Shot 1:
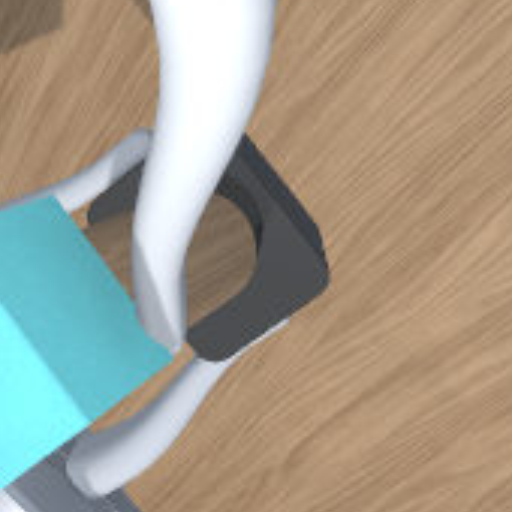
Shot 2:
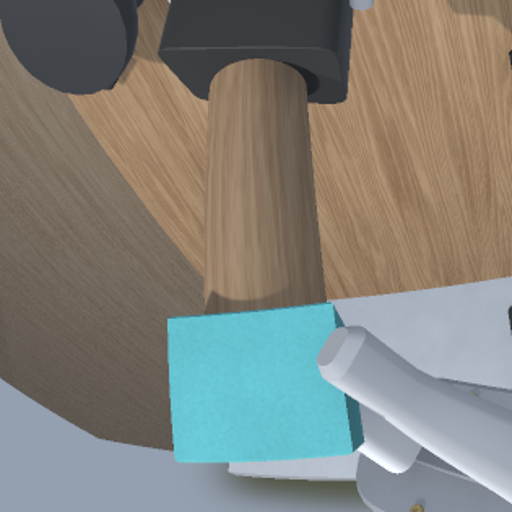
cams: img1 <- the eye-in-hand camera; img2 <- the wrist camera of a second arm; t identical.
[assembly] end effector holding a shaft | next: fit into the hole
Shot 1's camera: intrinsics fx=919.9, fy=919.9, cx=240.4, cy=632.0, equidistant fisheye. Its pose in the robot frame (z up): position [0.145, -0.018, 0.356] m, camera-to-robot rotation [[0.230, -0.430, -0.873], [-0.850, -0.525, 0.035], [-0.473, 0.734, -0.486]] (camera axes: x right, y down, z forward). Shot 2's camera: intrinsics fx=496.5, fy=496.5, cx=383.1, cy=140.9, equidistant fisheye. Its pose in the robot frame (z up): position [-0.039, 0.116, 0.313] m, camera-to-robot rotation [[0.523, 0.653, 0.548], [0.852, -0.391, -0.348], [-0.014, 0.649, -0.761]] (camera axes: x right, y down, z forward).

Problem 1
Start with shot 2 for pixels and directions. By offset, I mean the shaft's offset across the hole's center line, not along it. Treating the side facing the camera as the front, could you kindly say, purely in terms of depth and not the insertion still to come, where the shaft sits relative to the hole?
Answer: In front of it

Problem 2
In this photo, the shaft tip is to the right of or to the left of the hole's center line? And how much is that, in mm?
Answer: Left, 3 mm

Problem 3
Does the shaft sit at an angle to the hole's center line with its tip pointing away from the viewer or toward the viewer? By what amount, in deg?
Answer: Away, 17°

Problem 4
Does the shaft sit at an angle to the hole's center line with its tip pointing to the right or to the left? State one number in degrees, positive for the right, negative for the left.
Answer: -6

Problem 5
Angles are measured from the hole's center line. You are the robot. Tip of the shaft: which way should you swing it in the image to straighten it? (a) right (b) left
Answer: a
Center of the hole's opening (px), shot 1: [201, 228]
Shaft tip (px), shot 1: [199, 248]
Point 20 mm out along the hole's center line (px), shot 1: [194, 245]
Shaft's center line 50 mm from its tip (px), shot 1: [93, 304]
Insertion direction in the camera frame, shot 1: [0.04, -0.59, 0.81]
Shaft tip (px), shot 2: [258, 91]
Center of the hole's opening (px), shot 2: [271, 80]
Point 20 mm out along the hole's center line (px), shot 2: [263, 146]
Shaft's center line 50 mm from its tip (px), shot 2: [263, 261]
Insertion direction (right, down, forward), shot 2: [0.04, -0.96, 0.29]
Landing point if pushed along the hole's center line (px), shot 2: [260, 77]
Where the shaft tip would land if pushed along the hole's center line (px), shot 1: [200, 244]
